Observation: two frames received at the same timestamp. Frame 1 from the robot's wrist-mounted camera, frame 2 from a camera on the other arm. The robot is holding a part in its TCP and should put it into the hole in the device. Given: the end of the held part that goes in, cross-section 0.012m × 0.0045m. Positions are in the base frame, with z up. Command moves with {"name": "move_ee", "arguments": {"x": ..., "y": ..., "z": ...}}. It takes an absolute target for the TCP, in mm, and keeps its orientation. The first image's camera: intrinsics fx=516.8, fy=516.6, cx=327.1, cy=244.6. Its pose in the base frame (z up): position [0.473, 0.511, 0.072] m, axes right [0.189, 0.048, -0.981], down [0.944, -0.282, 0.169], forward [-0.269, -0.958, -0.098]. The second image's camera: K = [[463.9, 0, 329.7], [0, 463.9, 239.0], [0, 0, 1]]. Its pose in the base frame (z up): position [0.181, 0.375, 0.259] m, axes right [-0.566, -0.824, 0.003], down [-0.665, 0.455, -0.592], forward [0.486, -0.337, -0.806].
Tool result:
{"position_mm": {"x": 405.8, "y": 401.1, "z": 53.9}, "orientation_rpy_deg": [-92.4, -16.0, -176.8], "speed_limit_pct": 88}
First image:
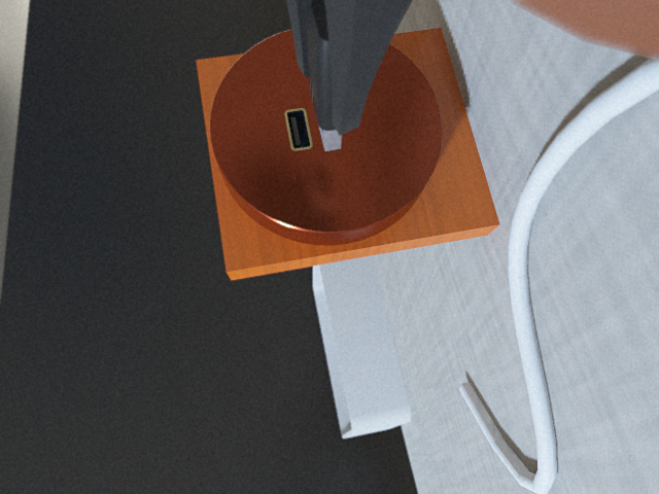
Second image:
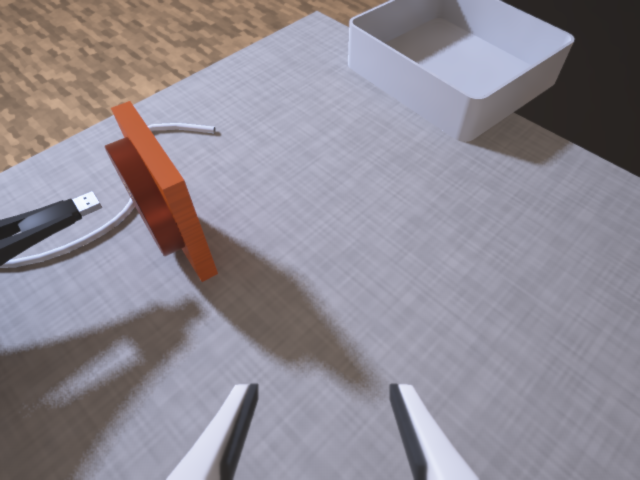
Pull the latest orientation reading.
[-92.4, -16.0, -176.8]

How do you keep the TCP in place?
{"name": "move_ee", "arguments": {"x": 405.8, "y": 401.1, "z": 53.9}}
